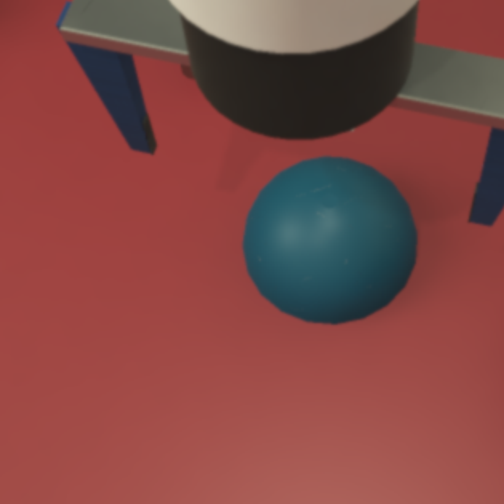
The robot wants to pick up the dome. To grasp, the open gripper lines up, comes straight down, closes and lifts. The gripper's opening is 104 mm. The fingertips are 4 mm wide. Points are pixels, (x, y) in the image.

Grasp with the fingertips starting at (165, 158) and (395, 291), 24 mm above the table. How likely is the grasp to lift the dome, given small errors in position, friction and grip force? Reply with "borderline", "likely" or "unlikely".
unlikely
